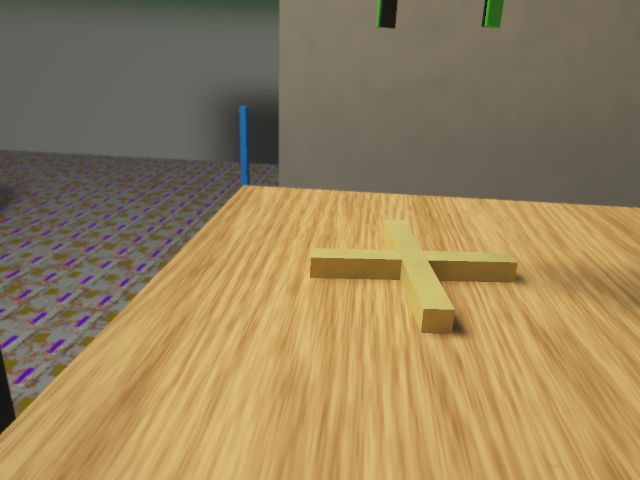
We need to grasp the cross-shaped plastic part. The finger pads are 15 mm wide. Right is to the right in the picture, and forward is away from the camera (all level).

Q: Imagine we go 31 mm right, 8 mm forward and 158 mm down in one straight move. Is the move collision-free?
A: No
